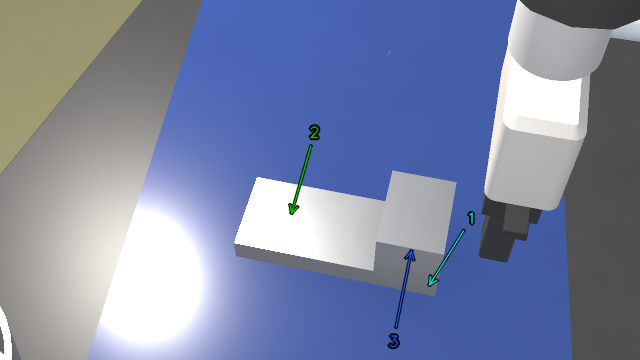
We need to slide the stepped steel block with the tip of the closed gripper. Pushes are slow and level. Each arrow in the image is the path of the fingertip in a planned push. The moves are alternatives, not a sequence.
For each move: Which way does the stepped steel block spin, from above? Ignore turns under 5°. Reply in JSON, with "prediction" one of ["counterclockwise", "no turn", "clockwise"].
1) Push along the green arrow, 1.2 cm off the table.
{"prediction": "counterclockwise"}
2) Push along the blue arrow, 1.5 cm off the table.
{"prediction": "counterclockwise"}
